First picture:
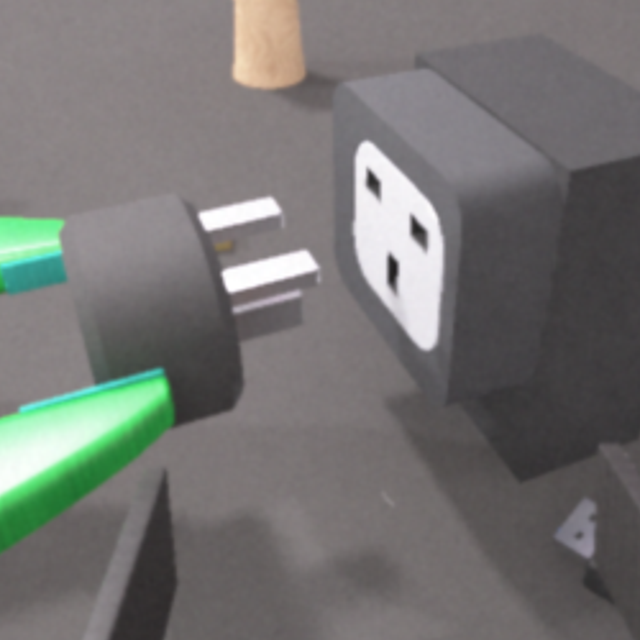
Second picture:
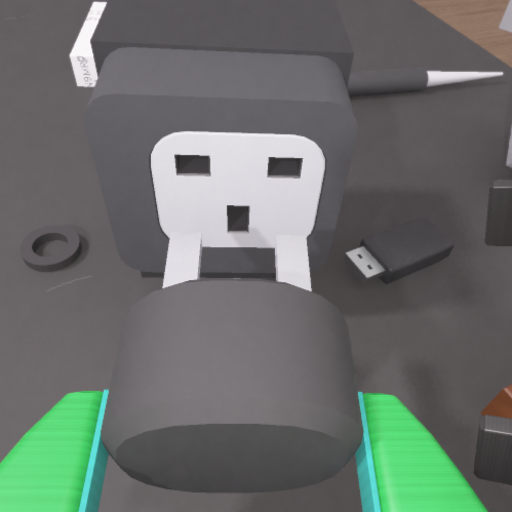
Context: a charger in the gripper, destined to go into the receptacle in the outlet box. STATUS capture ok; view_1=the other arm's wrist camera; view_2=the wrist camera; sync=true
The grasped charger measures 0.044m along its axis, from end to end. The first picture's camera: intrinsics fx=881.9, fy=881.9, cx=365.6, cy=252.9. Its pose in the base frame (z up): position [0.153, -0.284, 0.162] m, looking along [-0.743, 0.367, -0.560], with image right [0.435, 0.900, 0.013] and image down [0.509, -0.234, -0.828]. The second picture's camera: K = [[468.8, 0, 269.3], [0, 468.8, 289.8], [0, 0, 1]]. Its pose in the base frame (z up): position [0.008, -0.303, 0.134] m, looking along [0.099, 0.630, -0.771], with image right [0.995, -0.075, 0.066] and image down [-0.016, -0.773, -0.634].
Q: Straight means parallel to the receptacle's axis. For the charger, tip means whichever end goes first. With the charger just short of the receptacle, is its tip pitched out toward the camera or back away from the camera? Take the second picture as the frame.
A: Out toward the camera
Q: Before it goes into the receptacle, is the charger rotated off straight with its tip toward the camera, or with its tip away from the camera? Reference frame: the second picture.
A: It's rotated with its tip toward the camera.
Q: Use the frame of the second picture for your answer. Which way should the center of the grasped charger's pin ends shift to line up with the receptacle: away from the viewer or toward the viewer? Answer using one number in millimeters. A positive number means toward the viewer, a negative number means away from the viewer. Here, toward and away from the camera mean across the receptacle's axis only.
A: +2.2
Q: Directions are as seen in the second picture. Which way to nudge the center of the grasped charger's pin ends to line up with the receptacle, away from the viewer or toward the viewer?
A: toward
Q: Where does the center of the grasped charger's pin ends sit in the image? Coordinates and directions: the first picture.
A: (298, 276)
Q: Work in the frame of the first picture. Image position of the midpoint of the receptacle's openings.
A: (393, 245)
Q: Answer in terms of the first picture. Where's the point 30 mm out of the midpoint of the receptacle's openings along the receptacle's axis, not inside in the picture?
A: (261, 277)
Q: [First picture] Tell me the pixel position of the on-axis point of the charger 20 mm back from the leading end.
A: (205, 300)
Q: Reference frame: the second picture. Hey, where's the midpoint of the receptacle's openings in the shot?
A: (238, 197)
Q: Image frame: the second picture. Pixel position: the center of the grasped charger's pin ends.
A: (238, 267)
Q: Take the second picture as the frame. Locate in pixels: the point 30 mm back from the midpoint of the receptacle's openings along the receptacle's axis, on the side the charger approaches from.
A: (239, 288)
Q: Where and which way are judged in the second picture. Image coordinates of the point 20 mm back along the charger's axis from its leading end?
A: (236, 342)
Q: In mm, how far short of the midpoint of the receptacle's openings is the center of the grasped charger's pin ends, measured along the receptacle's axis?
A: 22.0 mm
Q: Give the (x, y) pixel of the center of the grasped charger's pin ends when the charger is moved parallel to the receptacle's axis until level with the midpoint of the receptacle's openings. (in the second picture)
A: (237, 204)
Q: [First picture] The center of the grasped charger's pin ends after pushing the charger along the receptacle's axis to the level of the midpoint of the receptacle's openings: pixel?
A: (392, 253)
